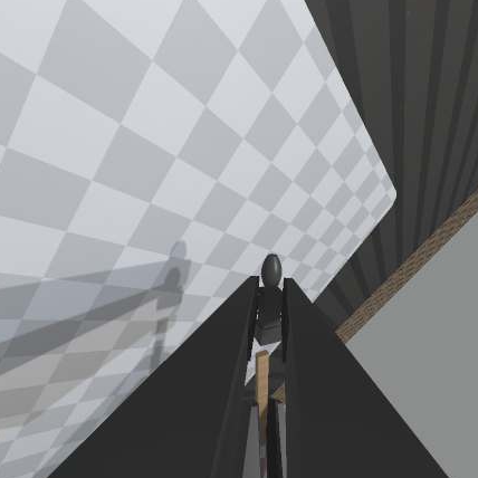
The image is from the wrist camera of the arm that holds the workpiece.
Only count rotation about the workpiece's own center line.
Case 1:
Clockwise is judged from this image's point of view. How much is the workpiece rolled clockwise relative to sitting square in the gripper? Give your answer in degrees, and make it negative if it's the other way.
-26
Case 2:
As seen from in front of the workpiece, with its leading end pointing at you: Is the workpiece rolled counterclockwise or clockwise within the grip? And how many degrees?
26 deg clockwise
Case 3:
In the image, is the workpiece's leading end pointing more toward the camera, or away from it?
Away
